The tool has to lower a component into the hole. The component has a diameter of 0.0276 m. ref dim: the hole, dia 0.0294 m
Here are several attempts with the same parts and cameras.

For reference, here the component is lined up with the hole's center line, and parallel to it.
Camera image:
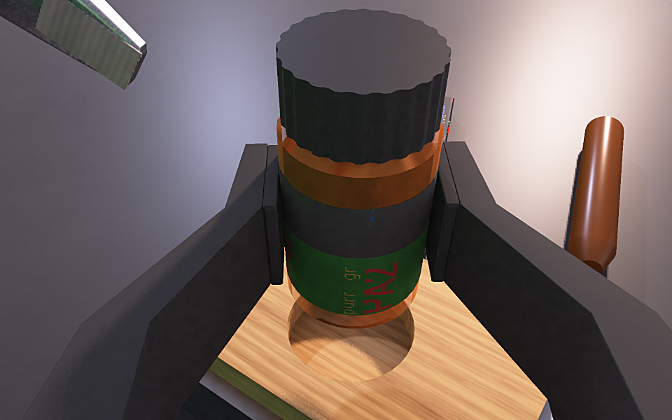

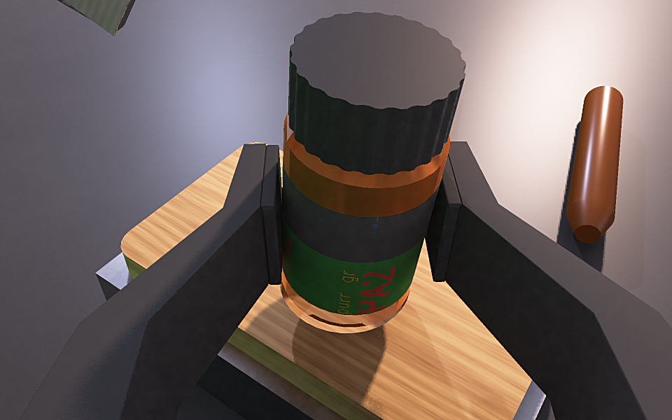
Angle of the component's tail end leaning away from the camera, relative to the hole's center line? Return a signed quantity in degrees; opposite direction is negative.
-2
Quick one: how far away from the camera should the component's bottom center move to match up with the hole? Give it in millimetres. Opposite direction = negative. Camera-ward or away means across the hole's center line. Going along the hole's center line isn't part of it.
3.7
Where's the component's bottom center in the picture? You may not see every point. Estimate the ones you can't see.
[345, 277]
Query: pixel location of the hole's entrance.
[344, 277]

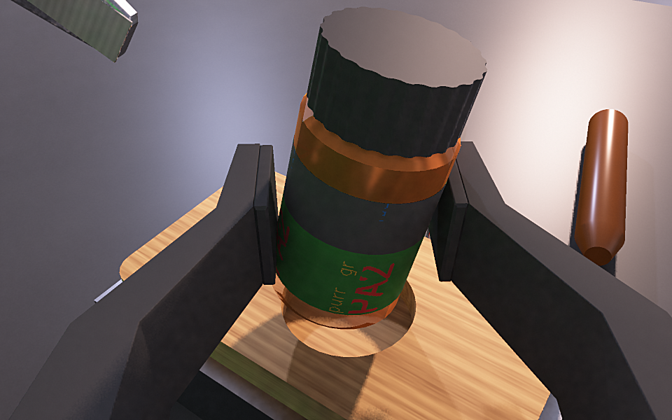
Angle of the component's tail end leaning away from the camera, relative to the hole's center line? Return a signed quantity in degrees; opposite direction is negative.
1
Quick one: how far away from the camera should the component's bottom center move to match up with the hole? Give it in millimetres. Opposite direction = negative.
0.8
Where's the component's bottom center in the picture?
[333, 282]
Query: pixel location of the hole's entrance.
[348, 300]

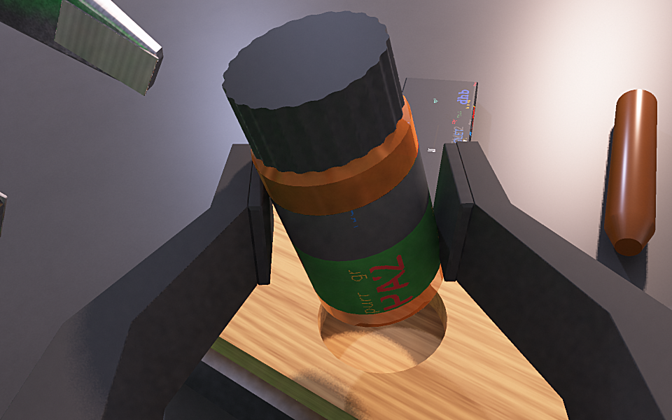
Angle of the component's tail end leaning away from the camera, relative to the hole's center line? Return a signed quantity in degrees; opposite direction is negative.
-1
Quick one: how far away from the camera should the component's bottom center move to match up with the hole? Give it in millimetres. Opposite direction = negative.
-0.1
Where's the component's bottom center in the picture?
[380, 277]
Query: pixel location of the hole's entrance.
[381, 315]

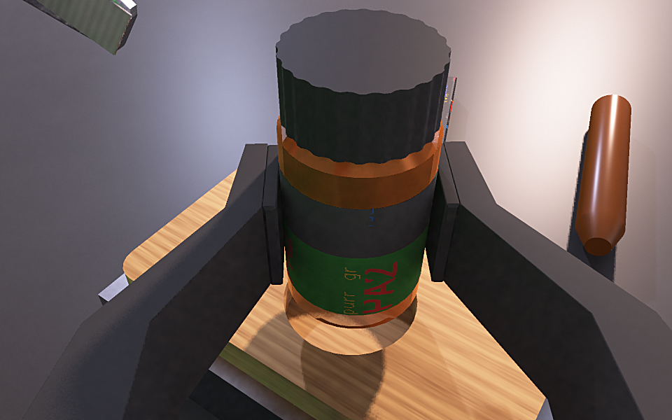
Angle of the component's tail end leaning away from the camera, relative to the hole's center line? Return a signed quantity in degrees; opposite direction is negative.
0
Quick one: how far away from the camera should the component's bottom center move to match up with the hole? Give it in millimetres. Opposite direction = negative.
0.4
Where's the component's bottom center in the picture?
[352, 280]
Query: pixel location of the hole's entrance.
[350, 297]

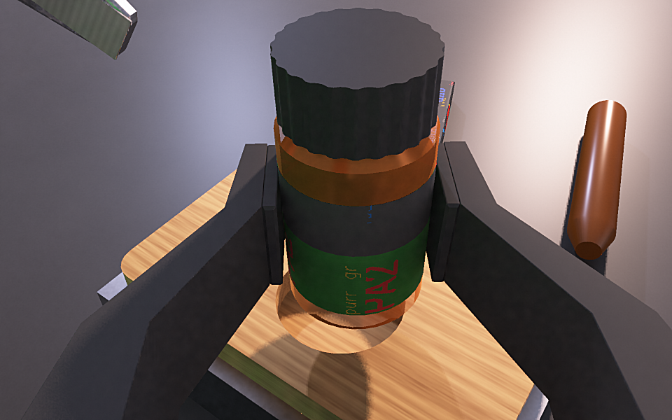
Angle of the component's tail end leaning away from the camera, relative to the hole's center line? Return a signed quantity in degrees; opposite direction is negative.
1
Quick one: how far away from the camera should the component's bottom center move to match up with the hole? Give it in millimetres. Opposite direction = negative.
2.9
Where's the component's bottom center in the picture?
[355, 281]
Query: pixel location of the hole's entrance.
[340, 297]

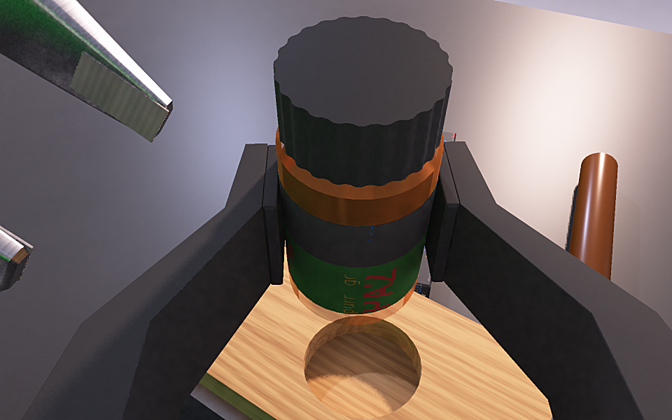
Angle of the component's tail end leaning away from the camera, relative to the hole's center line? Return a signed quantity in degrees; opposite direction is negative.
-8
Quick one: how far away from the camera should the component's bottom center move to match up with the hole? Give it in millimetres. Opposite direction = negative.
-2.1
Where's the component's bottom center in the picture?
[352, 272]
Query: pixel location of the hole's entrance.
[362, 363]

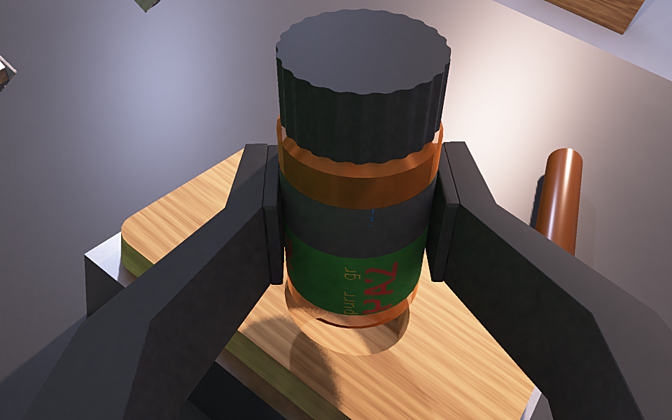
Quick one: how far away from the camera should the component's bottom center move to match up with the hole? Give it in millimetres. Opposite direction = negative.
3.0
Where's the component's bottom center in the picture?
[352, 280]
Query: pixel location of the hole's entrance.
[348, 298]
